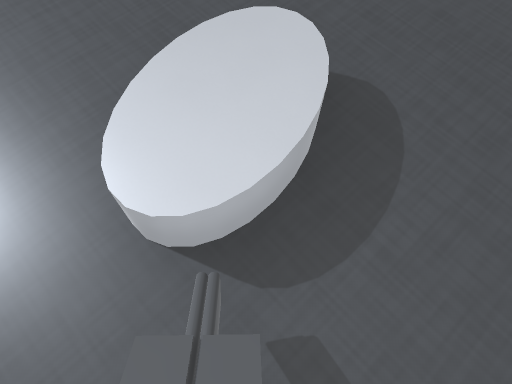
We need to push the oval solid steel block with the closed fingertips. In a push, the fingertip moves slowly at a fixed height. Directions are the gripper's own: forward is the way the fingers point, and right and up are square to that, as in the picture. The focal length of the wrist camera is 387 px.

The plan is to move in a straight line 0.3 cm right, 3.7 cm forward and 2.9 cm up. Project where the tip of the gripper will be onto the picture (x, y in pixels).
[221, 156]

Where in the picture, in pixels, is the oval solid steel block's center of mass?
[225, 119]

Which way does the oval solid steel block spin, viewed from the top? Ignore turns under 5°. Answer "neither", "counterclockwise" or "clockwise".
neither
